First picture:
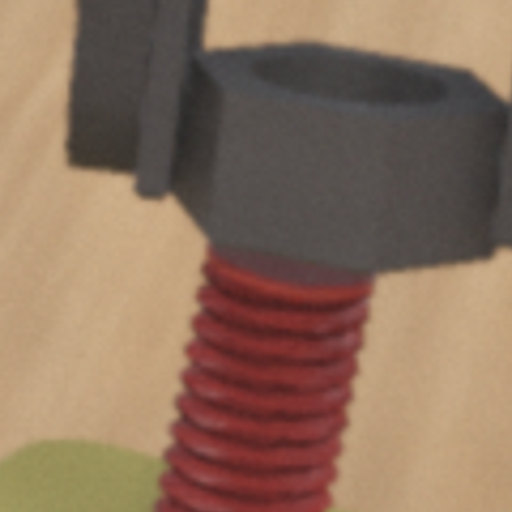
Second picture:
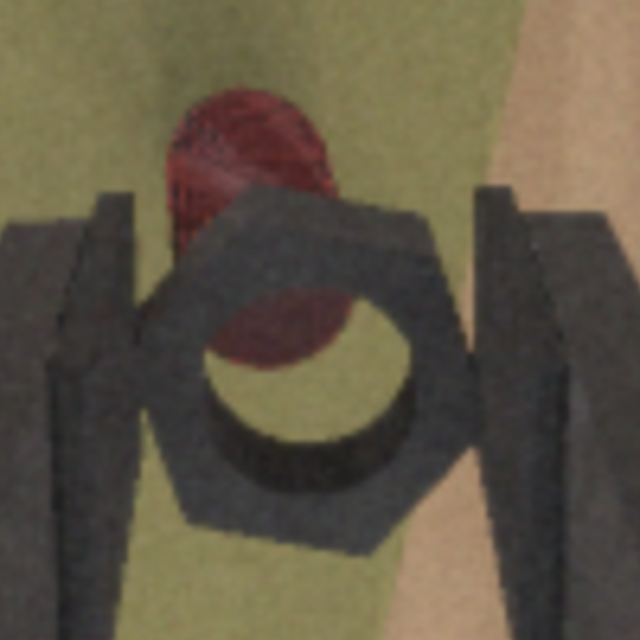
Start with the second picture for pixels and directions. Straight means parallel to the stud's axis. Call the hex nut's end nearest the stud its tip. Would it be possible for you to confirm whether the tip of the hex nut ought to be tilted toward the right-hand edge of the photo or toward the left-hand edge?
It ought to be tilted toward the left-hand edge.
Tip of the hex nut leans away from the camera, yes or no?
Yes
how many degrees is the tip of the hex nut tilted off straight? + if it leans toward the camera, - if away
-4°
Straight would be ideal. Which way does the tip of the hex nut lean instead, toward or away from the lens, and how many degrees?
Away from the lens, 4°
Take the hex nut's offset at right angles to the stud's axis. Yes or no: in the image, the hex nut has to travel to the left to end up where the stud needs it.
Yes
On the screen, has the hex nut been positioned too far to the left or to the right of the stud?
It has been positioned too far to the right.
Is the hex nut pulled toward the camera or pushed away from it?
pushed
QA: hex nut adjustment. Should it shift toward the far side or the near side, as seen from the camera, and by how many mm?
Near side, 2.5 mm
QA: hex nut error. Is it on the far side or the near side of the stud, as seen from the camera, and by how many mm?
Far side, 2.5 mm
